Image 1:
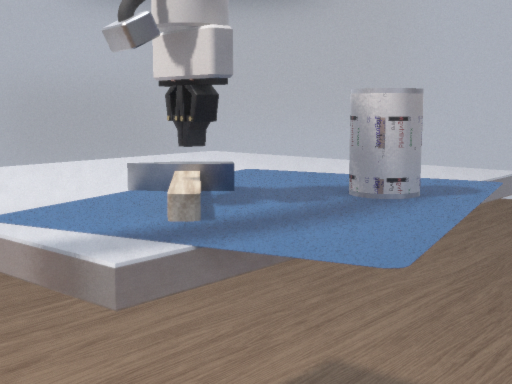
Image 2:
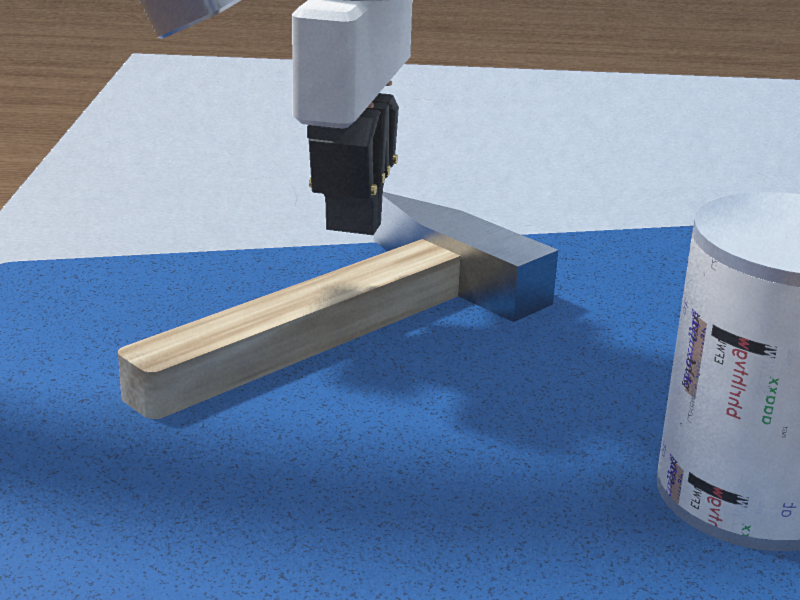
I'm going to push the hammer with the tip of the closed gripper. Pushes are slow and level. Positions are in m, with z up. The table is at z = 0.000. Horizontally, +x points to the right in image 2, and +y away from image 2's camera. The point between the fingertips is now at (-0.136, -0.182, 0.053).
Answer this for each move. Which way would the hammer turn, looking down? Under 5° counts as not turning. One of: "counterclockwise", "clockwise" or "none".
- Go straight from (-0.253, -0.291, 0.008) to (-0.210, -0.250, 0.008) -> none
